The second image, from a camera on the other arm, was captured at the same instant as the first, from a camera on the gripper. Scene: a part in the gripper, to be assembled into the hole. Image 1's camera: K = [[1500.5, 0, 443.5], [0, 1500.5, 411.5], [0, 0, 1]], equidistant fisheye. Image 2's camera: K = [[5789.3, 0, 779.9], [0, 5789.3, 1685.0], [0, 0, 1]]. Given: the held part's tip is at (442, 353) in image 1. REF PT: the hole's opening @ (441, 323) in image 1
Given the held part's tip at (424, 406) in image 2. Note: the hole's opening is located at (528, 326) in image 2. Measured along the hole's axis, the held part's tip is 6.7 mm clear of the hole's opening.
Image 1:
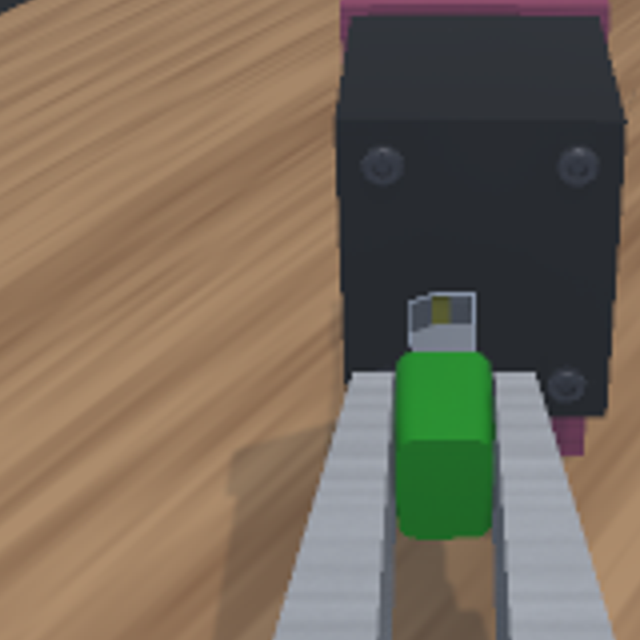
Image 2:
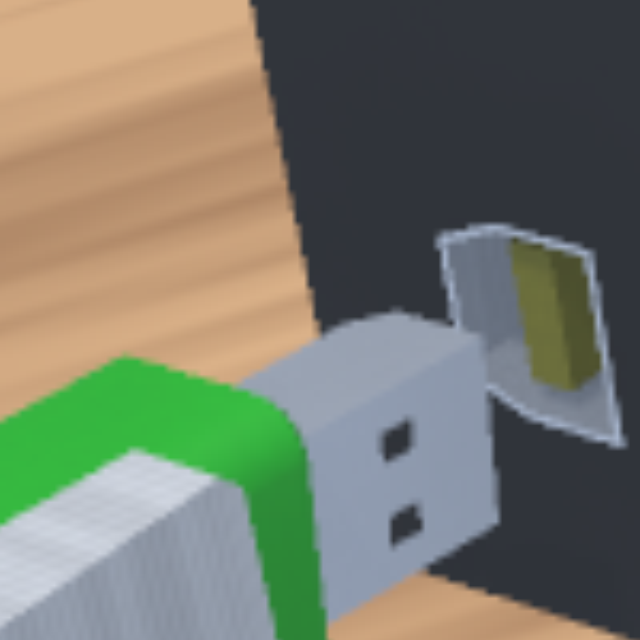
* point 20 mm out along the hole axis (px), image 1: (441, 418)
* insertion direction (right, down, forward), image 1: [0.00, -0.58, 0.81]
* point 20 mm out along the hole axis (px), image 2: (203, 572)
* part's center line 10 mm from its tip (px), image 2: (258, 502)
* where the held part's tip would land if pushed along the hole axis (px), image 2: (530, 326)
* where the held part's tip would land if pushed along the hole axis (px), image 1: (442, 323)
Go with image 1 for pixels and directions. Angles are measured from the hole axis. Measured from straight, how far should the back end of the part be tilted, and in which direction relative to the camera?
7°, away from the camera
